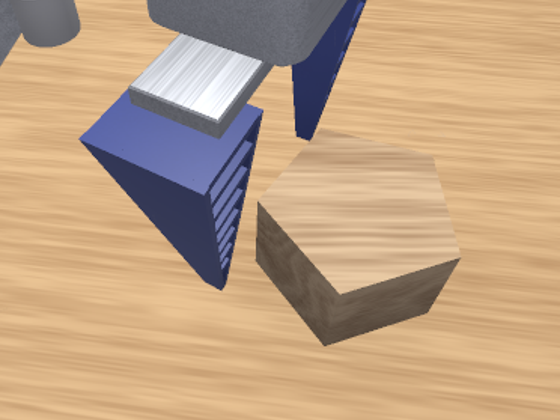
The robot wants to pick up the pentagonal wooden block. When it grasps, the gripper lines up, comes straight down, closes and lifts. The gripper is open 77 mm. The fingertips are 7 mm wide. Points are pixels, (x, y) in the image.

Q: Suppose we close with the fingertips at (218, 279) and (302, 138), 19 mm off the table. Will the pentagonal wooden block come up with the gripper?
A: No.
